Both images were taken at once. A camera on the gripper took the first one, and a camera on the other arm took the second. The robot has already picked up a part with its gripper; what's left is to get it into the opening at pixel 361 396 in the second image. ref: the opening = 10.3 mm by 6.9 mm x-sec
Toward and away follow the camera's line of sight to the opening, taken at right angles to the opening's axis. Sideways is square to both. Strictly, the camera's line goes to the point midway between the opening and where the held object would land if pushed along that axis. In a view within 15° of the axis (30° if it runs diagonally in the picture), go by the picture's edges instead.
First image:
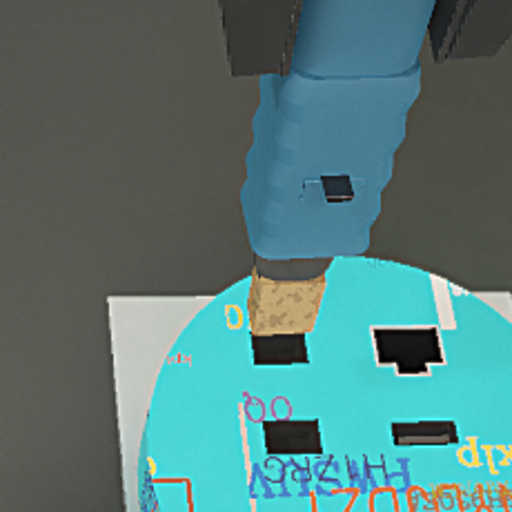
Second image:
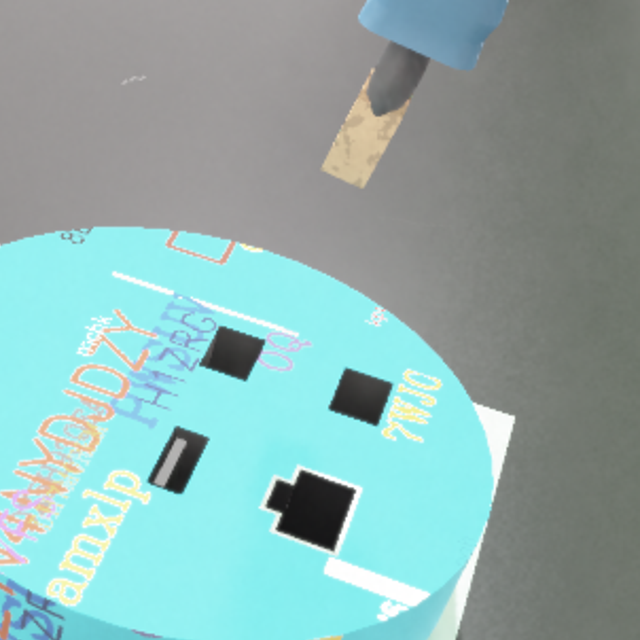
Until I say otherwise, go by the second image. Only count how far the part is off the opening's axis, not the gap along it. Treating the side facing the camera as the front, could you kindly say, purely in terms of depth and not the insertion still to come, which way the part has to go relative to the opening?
Toward the front

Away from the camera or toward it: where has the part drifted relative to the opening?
Away from it

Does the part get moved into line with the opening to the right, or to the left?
right
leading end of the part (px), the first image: (278, 319)
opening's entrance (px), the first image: (279, 348)
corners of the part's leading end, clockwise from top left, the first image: (247, 307), (303, 304), (310, 332), (253, 335)
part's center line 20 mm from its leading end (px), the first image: (303, 217)
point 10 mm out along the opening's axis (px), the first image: (293, 317)
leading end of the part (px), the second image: (348, 164)
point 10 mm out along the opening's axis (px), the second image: (383, 338)
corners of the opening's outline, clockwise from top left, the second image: (345, 366), (394, 383), (377, 427), (327, 409)
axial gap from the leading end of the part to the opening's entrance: 27.7 mm
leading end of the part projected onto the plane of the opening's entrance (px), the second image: (292, 333)
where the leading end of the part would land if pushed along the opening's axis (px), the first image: (241, 406)
